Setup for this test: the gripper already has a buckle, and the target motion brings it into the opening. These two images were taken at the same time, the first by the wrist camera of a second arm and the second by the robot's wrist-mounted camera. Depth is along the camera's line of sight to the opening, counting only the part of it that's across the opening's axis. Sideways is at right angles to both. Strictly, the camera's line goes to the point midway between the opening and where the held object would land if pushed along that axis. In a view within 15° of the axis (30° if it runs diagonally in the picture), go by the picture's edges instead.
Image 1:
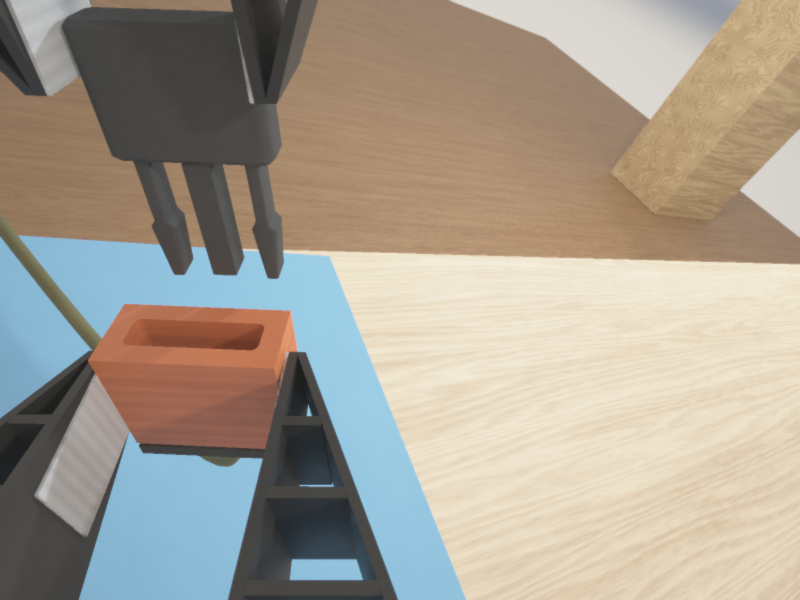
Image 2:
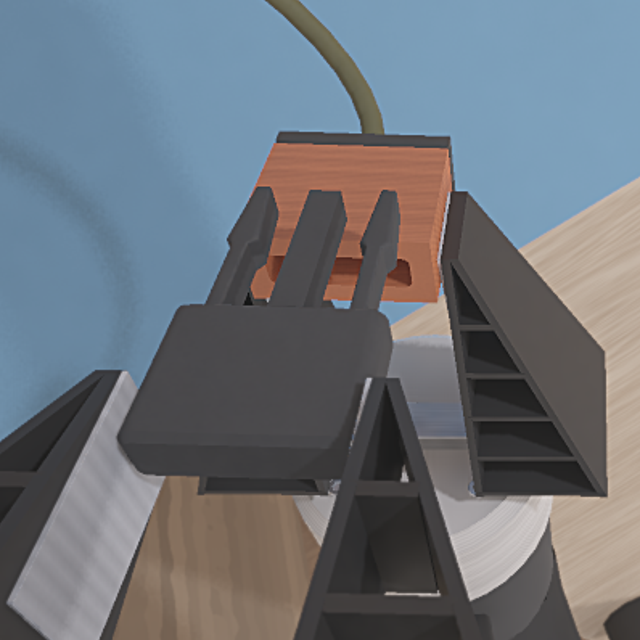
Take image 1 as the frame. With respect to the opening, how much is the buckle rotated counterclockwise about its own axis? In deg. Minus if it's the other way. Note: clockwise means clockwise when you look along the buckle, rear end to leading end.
0
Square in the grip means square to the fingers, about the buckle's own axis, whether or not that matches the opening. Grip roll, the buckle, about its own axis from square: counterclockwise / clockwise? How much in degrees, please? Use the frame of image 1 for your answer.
0 degrees
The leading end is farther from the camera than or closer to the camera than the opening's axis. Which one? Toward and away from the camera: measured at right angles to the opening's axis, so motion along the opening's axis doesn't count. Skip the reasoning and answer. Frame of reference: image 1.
Farther
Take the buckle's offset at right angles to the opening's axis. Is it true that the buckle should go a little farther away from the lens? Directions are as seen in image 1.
No
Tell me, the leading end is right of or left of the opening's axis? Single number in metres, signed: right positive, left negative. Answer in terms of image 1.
0.0098
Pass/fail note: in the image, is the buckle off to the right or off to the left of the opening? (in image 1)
Off to the right
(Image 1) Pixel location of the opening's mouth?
(194, 334)
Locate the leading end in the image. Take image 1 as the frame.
(229, 267)
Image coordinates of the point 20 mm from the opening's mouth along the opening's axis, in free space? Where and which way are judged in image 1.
(163, 247)
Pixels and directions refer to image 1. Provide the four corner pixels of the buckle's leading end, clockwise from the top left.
(183, 257), (284, 261), (278, 279), (172, 274)
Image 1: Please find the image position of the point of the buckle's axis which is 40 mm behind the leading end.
(177, 67)
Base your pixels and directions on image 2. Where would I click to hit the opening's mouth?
(338, 271)
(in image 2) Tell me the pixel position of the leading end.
(329, 202)
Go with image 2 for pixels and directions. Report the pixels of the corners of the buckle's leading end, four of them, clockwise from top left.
(255, 186), (396, 190), (401, 219), (264, 215)
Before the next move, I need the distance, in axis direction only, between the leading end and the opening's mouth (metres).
0.0021 m
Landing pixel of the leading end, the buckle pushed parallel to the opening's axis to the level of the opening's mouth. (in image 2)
(332, 194)
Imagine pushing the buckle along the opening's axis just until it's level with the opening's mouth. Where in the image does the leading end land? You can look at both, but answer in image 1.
(231, 275)
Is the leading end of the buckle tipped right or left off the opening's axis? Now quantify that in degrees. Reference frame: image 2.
0 degrees
